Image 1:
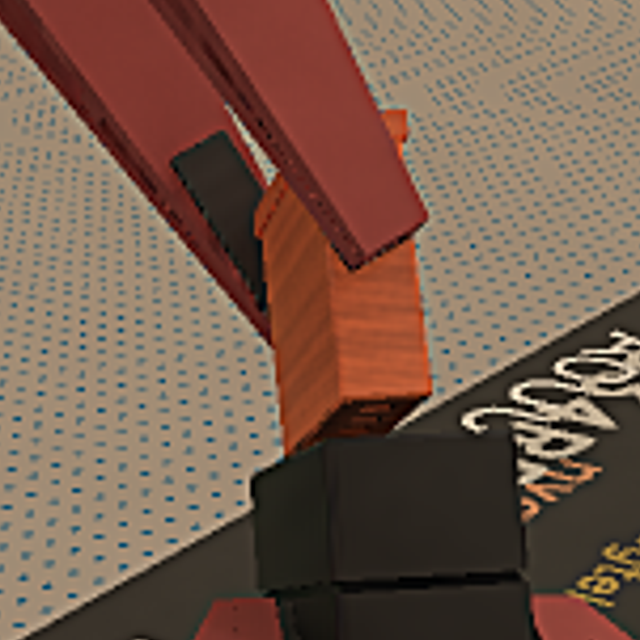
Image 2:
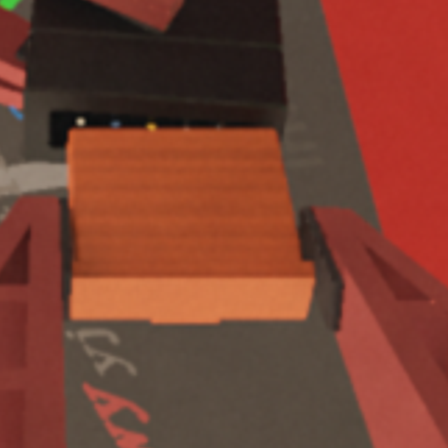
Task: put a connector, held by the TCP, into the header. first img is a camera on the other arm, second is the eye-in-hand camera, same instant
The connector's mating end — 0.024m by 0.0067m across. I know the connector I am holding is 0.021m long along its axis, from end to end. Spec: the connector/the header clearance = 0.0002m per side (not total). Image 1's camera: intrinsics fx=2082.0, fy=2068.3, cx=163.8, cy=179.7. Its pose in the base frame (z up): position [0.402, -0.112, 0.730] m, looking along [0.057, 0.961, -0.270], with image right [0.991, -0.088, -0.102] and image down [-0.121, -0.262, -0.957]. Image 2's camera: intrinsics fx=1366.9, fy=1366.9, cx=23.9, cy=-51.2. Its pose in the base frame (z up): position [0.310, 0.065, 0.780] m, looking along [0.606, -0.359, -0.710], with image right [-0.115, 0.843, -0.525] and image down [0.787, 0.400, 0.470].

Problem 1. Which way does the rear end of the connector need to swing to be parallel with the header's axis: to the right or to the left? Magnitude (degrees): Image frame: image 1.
Right, 2°
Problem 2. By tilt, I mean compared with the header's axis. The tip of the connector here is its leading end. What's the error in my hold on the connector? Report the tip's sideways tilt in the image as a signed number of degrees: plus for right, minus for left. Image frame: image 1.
2°
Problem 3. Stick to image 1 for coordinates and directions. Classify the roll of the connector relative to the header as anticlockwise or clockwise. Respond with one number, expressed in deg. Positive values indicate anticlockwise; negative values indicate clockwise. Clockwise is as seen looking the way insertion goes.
0
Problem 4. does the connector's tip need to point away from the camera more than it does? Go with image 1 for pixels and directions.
yes
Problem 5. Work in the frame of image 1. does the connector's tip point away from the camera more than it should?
no
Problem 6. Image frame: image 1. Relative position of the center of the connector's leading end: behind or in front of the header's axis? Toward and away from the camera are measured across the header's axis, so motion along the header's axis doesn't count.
Behind
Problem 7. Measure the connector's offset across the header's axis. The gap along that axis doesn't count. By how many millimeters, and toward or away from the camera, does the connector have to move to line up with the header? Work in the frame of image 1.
2.1 mm toward the camera.
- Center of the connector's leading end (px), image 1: (354, 430)
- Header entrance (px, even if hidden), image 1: (370, 453)
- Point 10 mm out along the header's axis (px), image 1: (359, 320)
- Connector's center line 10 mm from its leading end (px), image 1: (339, 302)
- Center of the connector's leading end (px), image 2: (170, 146)
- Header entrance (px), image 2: (151, 136)
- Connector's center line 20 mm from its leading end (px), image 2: (188, 290)
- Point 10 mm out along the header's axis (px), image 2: (150, 203)
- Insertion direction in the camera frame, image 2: [0.08, -0.66, 0.75]
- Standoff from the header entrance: 1.9 mm
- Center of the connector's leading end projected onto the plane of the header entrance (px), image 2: (170, 134)
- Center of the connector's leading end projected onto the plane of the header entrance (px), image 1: (356, 456)
